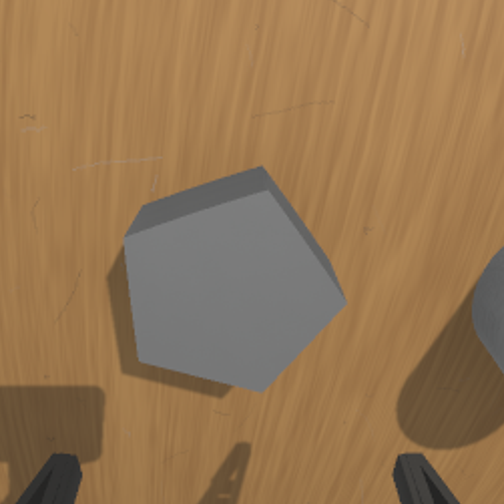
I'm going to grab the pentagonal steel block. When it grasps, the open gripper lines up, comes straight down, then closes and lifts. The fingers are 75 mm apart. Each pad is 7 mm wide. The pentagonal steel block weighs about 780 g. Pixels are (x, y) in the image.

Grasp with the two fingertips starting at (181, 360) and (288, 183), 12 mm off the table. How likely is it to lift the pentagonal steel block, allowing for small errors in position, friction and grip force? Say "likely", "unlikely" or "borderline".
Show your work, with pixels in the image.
Way in: clear.
The fingers overlap it by 20 mm from their tips.
Width at the pads: 63 mm
Once gripped, the pads press on it about 20° from head-on.
Weight: about 780 g
Center of mass: (228, 279), 2 mm horizontally from the middle of where it's gripped
The pads can hold that.
Answer: likely
